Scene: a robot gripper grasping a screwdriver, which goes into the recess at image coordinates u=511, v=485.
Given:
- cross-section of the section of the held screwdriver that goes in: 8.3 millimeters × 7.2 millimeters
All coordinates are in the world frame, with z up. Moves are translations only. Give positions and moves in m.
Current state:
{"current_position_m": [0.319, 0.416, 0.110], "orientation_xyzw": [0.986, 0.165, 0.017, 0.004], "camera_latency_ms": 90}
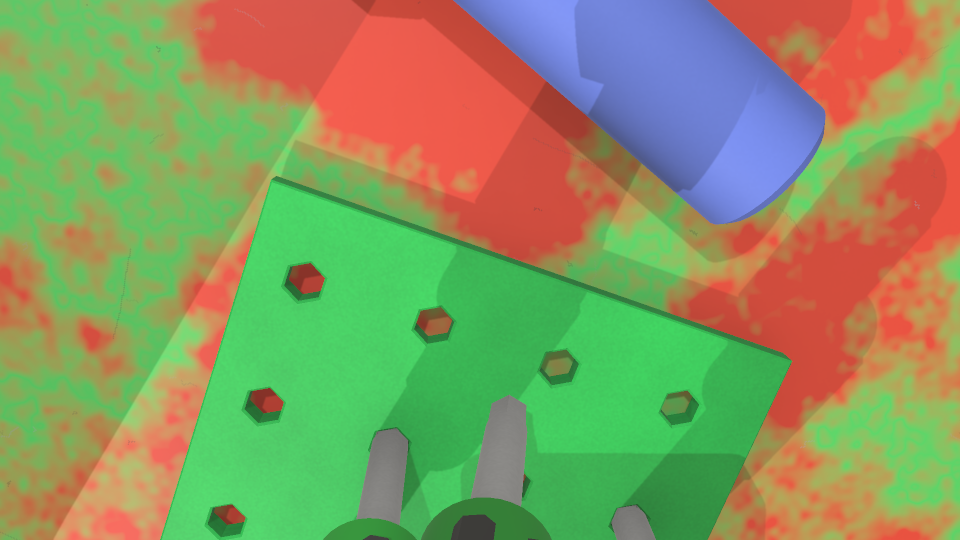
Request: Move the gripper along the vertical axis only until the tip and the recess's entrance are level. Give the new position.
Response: [0.319, 0.416, 0.096]
